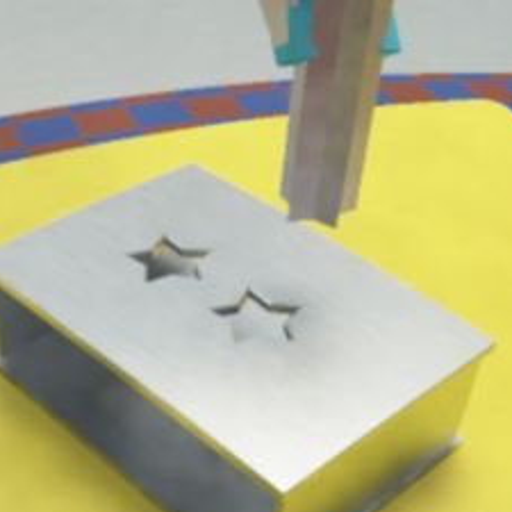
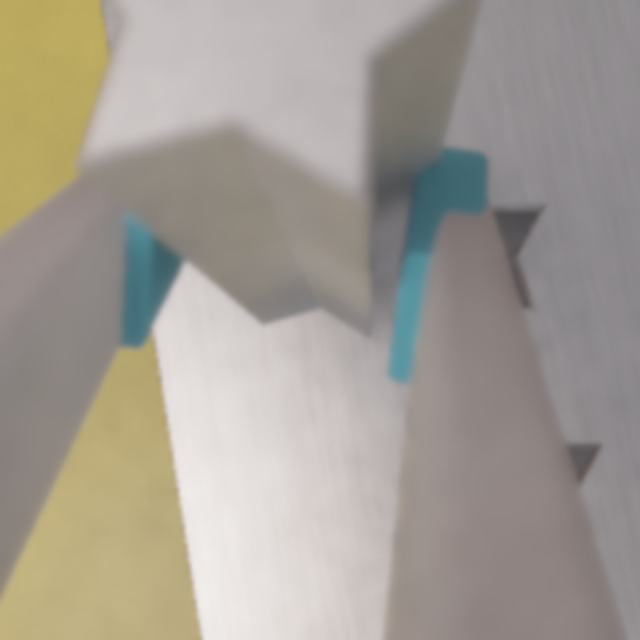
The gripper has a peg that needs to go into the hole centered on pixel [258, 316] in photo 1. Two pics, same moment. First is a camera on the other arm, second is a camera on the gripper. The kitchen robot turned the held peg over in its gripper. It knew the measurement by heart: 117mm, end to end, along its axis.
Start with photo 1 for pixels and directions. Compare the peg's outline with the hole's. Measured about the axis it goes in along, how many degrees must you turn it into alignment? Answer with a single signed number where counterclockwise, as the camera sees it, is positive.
+19 degrees
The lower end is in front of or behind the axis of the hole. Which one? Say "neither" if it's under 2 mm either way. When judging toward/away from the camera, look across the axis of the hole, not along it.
Behind
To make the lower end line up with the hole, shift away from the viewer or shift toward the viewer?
Toward
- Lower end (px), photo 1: [315, 210]
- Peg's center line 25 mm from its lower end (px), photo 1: [325, 144]
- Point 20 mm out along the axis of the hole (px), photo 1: [263, 268]
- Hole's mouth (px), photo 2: [465, 250]
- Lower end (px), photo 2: [328, 259]
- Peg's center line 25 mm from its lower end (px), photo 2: [321, 235]
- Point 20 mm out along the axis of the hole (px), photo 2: [474, 233]
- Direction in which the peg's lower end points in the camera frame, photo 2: [-0.10, 0.23, 0.97]
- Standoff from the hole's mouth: 33.0 mm
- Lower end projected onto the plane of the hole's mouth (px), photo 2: [335, 283]
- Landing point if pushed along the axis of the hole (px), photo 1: [304, 288]
